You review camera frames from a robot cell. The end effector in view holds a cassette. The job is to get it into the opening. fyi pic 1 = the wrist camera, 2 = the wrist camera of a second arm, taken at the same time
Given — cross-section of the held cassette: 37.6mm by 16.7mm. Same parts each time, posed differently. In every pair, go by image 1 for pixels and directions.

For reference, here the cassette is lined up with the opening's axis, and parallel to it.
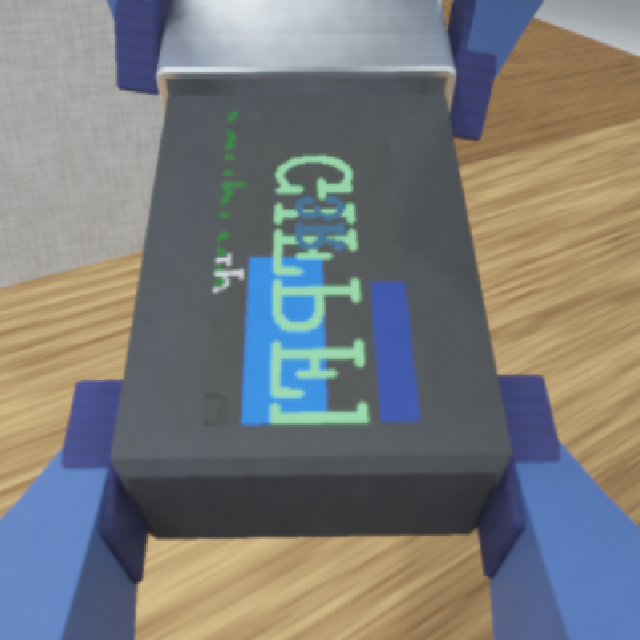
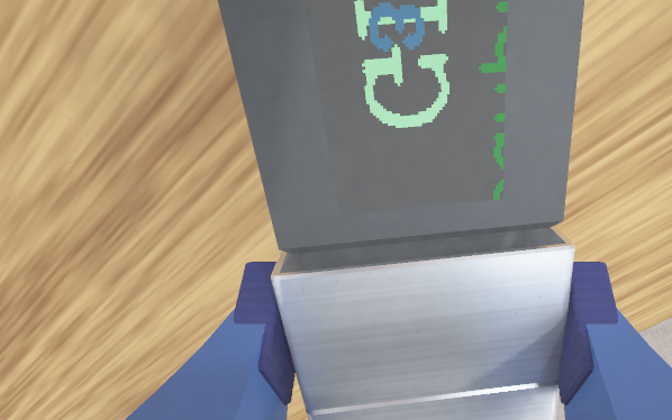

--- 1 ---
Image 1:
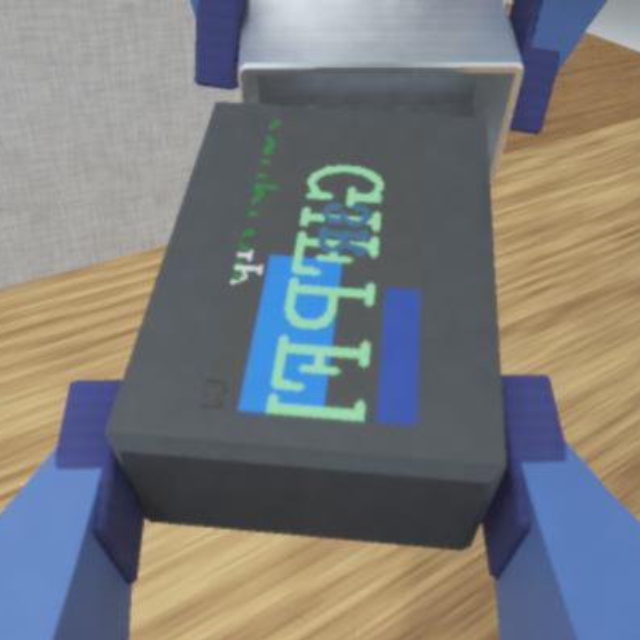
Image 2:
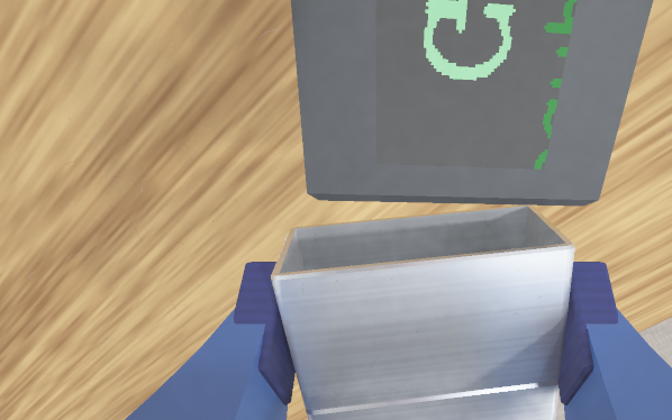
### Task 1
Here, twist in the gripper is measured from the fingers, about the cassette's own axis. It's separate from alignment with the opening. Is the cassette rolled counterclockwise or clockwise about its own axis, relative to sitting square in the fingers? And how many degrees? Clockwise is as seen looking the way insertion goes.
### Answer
0°

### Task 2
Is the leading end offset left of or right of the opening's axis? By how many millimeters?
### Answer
4.6 mm left

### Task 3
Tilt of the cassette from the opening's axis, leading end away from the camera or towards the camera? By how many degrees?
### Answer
4° away

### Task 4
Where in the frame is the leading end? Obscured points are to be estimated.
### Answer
(348, 160)

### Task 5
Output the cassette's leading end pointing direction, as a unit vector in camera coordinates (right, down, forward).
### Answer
[0.10, -0.84, 0.53]

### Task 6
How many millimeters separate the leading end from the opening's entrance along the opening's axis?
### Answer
6.7 mm

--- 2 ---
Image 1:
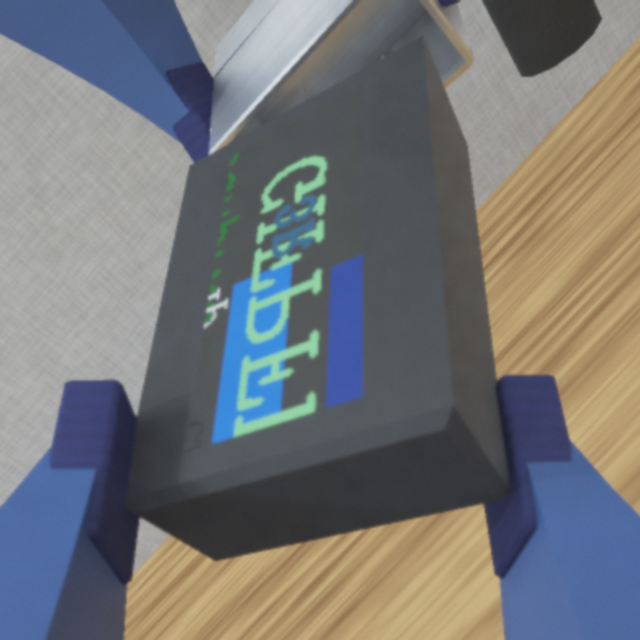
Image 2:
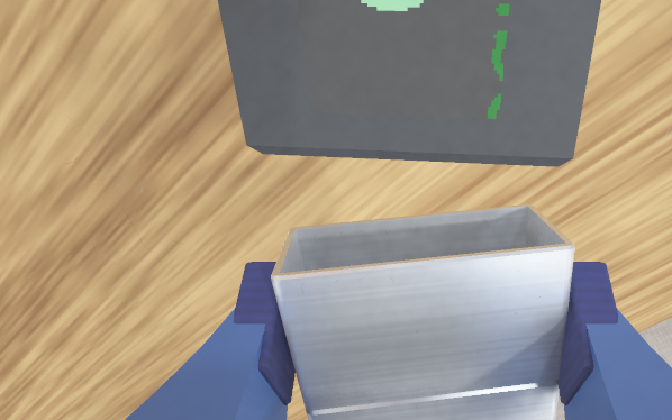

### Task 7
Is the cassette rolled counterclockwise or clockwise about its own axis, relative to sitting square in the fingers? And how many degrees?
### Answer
30° counterclockwise

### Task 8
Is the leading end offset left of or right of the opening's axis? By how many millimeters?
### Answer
1.9 mm left

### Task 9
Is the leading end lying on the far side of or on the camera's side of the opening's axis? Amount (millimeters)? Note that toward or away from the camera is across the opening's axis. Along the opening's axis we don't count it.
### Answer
2.1 mm to the camera's side

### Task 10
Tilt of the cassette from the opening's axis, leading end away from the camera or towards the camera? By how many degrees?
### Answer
0°

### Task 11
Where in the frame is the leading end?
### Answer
(325, 150)

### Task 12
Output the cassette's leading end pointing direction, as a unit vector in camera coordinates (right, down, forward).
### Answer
[0.03, -0.86, 0.50]

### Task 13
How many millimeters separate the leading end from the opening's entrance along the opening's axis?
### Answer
13.0 mm

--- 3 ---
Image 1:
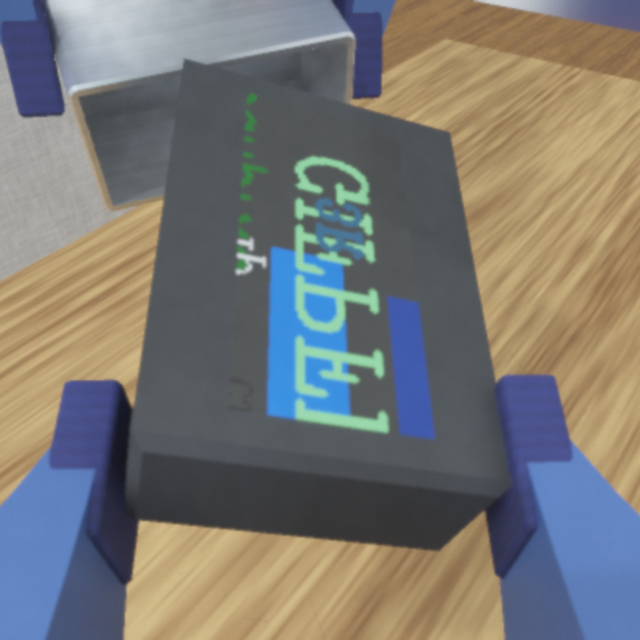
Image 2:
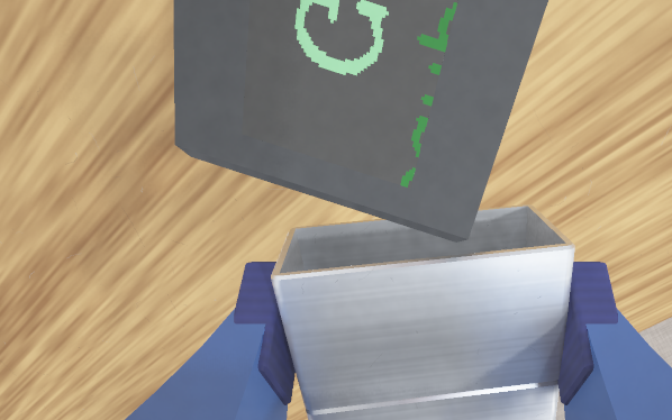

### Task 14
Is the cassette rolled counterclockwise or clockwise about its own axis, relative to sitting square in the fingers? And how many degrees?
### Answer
16° clockwise

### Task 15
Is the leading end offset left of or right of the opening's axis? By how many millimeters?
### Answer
9.7 mm right

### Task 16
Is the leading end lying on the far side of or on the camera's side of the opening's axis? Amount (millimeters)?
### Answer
3.5 mm to the far side

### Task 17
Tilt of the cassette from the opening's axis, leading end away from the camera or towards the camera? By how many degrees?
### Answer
9° away

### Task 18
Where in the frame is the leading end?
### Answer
(307, 146)

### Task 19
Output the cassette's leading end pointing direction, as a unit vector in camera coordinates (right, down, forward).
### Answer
[-0.02, -0.87, 0.49]

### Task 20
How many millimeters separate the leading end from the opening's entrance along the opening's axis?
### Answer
8.0 mm
